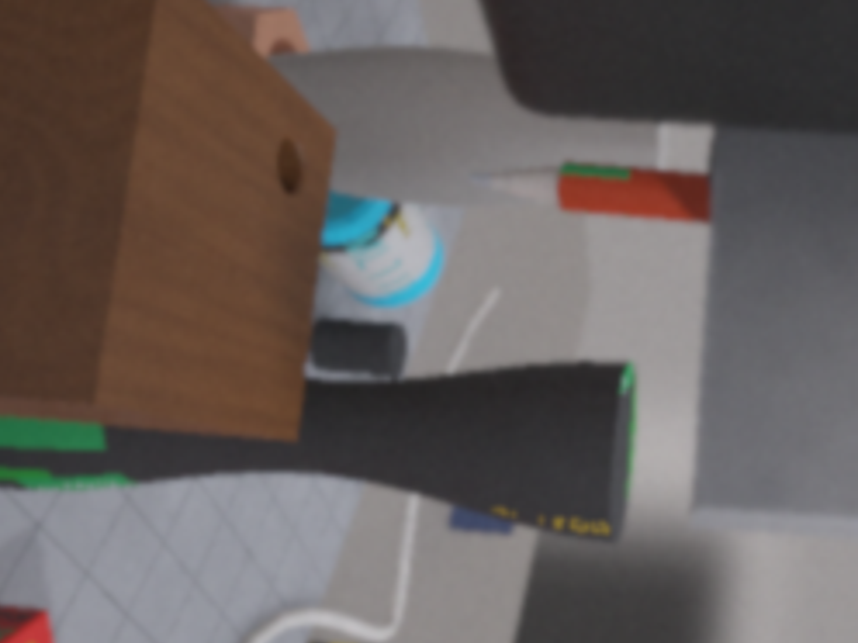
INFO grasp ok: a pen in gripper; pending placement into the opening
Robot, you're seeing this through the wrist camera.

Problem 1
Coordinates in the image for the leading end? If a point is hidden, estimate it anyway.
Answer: (469, 178)
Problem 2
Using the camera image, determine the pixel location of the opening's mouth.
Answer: (292, 166)
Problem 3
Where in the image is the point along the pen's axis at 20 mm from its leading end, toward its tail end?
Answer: (584, 188)
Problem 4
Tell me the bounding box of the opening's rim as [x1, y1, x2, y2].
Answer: [278, 137, 304, 193]
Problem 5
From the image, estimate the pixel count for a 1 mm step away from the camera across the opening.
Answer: 2.8
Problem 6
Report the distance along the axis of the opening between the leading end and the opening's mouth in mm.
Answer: 30.8 mm
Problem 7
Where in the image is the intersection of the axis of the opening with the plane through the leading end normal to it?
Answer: (469, 178)
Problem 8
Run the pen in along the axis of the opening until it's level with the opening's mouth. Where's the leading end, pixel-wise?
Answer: (291, 165)
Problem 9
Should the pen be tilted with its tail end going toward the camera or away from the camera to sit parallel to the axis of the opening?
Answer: Away
